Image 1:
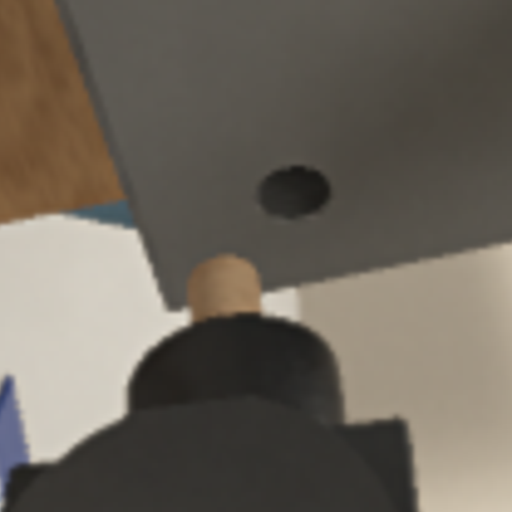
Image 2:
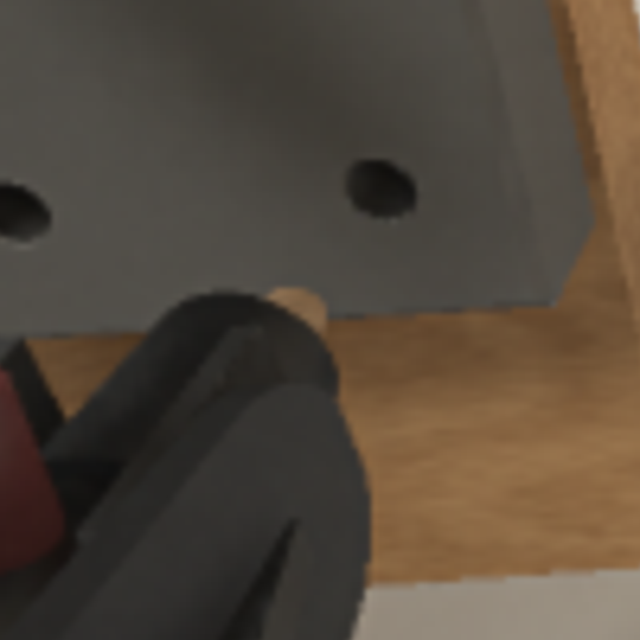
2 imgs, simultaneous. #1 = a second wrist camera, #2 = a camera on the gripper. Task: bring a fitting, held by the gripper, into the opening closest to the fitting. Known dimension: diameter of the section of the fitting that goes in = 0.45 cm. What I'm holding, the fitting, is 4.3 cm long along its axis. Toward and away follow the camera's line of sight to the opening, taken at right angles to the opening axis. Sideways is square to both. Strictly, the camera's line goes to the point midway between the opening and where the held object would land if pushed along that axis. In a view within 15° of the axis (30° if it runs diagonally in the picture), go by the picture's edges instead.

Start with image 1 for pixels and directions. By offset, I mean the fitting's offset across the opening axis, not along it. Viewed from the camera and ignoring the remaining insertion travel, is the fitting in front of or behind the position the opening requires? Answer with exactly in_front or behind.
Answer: in_front
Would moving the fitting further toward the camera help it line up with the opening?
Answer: No
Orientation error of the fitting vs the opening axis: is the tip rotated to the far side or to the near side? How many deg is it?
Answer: far side, 1.8°
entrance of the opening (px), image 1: (293, 195)
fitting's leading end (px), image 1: (222, 281)
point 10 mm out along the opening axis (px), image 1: (309, 318)
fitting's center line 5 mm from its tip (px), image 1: (229, 350)
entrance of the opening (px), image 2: (379, 191)
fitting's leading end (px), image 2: (296, 313)
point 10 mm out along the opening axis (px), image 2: (326, 260)
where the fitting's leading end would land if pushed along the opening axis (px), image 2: (345, 248)
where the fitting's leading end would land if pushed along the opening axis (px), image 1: (217, 171)
